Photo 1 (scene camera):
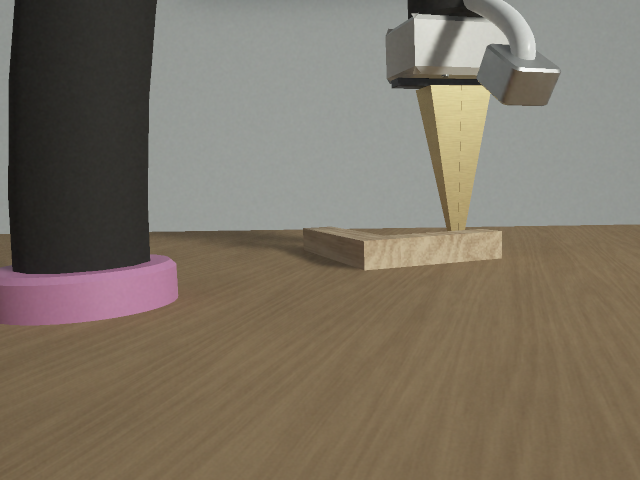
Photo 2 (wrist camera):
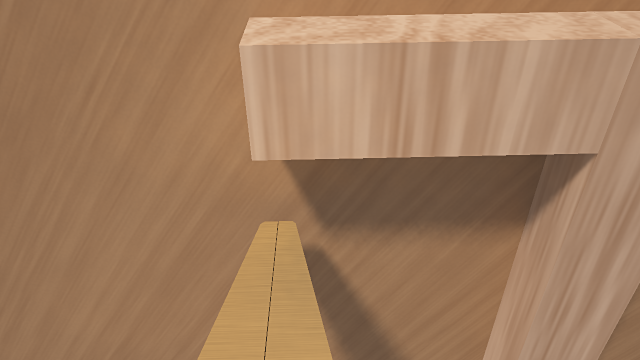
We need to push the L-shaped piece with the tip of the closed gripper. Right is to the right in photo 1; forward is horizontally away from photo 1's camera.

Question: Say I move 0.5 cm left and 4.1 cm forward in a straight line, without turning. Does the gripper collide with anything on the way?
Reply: No
